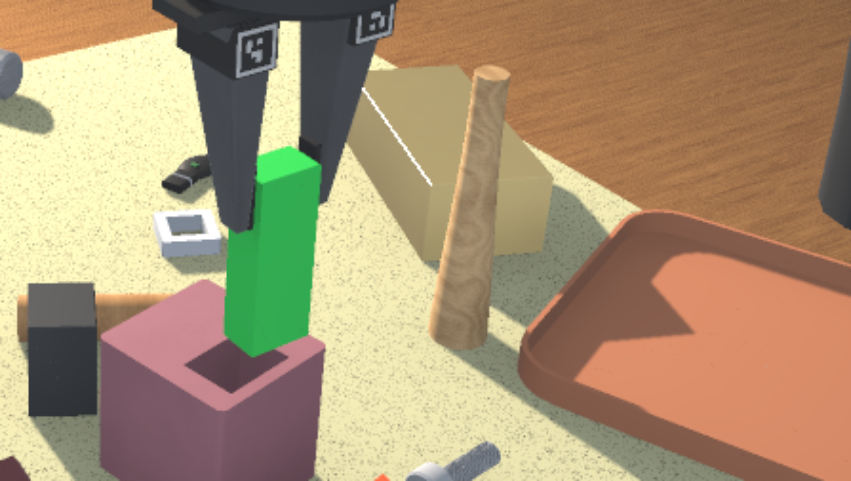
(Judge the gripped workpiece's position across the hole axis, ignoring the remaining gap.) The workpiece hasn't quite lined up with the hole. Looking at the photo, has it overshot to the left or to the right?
It has overshot to the right.
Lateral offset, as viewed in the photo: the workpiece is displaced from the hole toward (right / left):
Right
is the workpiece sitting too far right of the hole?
yes
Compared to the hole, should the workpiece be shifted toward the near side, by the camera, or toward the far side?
Toward the far side, 8.1 mm.
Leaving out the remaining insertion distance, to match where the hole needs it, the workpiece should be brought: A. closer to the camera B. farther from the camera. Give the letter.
B
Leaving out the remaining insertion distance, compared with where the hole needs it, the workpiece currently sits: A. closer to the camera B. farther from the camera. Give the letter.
A
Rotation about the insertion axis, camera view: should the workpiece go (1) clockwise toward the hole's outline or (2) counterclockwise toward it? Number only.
2
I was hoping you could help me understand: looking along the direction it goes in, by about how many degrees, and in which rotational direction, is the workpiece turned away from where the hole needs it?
11° clockwise
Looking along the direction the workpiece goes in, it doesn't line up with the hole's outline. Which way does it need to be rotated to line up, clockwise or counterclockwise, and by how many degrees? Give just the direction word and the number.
counterclockwise 11
